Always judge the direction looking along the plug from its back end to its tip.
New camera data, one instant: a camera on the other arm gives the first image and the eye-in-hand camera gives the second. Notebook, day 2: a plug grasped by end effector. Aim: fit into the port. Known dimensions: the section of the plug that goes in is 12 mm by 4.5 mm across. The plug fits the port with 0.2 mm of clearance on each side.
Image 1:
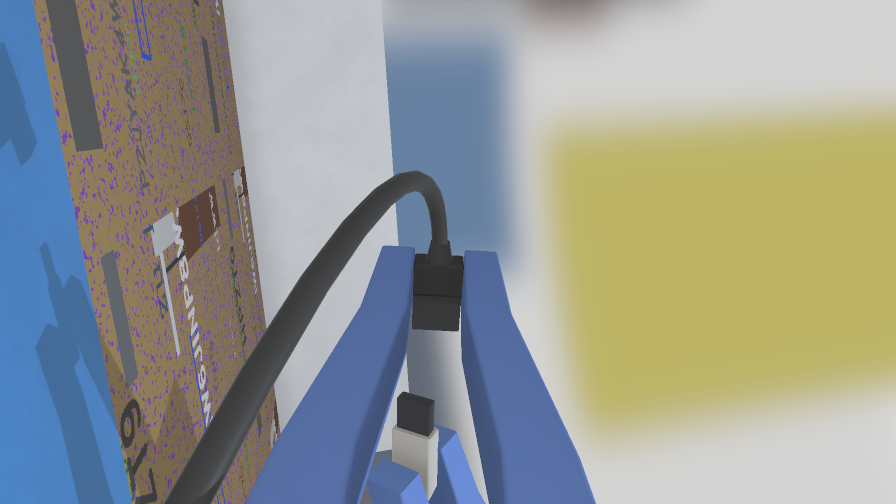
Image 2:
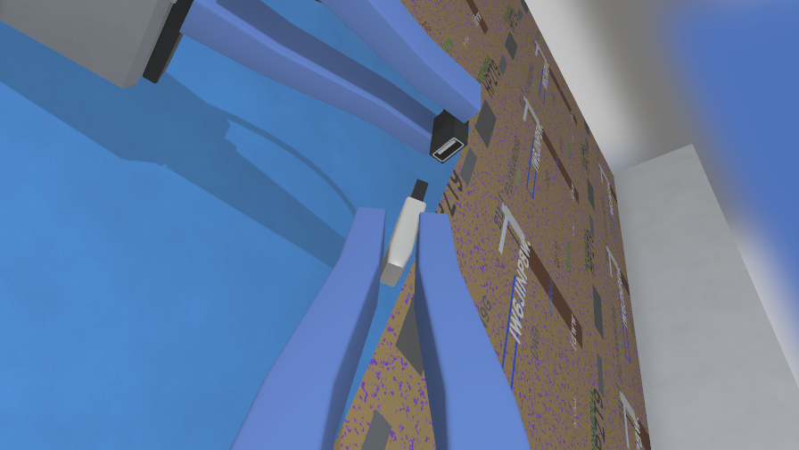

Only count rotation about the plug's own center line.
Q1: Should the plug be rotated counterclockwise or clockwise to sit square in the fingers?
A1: Counterclockwise

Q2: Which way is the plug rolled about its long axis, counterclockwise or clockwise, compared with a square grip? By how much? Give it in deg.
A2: Clockwise, 14°
